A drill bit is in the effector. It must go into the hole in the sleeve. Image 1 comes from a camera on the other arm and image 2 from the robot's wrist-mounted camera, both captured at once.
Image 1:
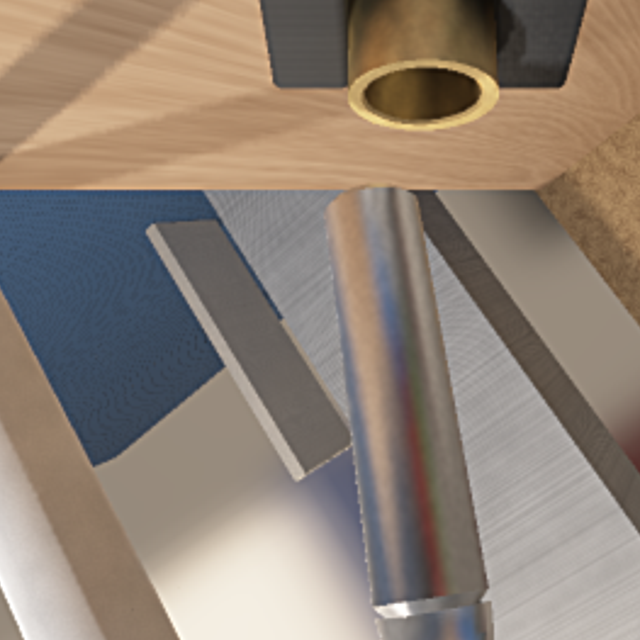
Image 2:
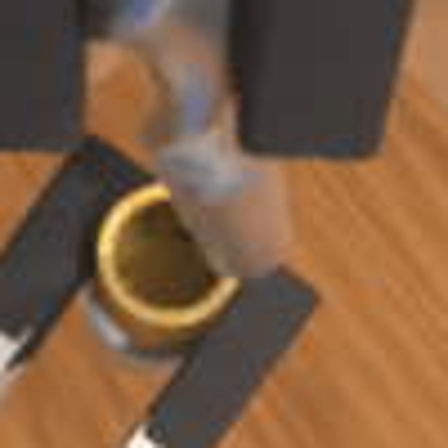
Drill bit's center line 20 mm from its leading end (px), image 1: [399, 391]
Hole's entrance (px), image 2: [170, 253]
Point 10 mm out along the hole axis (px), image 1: [425, 187]
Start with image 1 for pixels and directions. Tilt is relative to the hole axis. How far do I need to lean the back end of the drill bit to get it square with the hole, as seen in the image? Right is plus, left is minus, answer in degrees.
-8°
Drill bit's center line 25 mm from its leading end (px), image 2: [223, 178]
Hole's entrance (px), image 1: [423, 98]
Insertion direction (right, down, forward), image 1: [0.00, -0.93, 0.37]
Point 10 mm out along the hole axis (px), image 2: [175, 236]
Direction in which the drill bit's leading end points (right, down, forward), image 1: [-0.15, -0.88, 0.45]
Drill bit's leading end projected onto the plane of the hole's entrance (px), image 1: [370, 116]
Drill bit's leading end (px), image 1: [369, 200]
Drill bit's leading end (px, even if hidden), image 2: [243, 235]
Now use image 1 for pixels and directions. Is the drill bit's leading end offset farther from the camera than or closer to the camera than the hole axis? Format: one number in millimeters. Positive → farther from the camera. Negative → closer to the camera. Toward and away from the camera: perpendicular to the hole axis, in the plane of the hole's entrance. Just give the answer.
4.3
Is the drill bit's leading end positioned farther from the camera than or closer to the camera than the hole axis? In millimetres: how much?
4.3 mm farther
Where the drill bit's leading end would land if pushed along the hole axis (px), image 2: [234, 251]
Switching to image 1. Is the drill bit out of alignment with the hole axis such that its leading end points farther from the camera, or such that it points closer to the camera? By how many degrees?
5° farther
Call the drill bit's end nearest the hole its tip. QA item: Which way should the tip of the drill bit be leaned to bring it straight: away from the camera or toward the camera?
The tip should be leaned 5° toward the camera.
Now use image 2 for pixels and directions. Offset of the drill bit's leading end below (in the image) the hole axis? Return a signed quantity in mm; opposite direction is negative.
-0.2
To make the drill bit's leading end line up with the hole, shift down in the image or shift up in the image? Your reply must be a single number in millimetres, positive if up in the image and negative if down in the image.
-0.2
